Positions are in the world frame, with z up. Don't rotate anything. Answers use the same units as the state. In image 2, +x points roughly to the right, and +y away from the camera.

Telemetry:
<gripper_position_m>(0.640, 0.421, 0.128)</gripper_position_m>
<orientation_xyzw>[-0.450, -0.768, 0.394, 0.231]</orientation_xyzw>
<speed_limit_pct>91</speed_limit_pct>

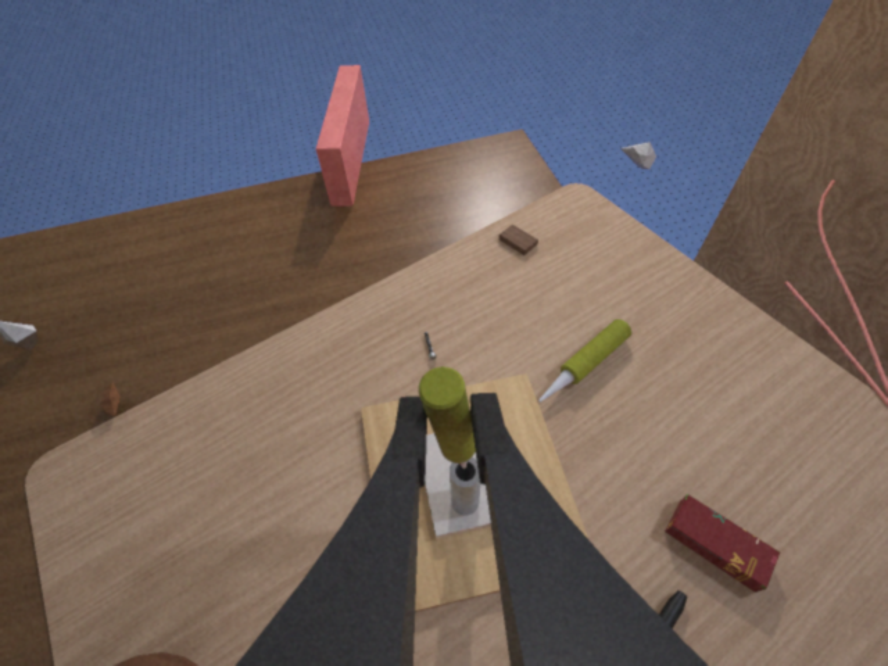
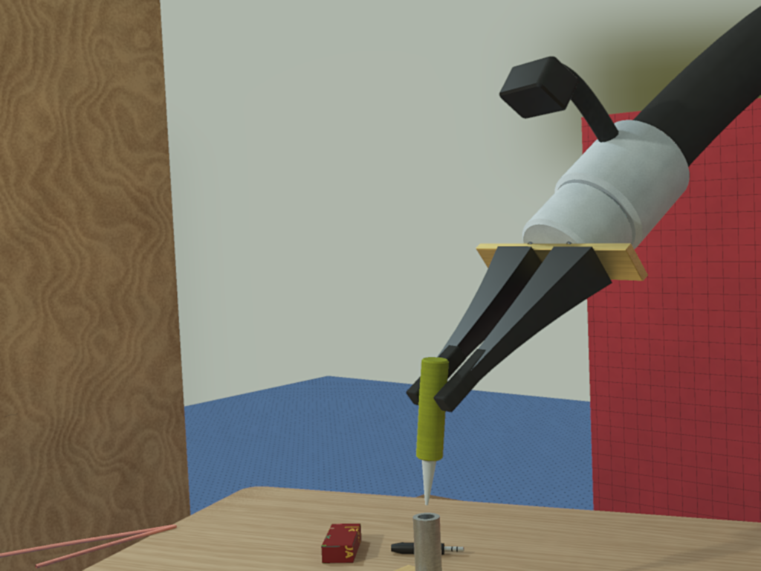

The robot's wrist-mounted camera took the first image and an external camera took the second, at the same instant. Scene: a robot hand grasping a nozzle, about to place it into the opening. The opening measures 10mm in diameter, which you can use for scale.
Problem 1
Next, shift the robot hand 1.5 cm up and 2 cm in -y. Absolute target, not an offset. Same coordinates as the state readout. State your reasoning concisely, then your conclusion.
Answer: Now at (0.640, 0.421, 0.128)
Move by (0.000, -0.020, 0.015)
x: 0.640 + 0.000 = 0.640
y: 0.421 - 0.020 = 0.401
z: 0.128 + 0.015 = 0.143
Final answer: (0.640, 0.401, 0.143)
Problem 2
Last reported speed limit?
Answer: 91%
